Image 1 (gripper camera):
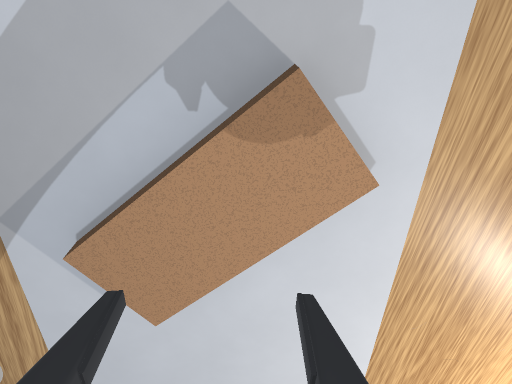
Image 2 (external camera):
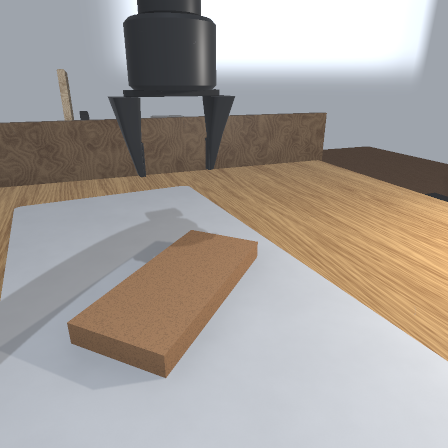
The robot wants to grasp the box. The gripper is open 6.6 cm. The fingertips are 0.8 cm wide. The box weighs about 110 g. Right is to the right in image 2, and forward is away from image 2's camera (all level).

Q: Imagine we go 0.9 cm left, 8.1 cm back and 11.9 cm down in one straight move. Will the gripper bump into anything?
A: Yes
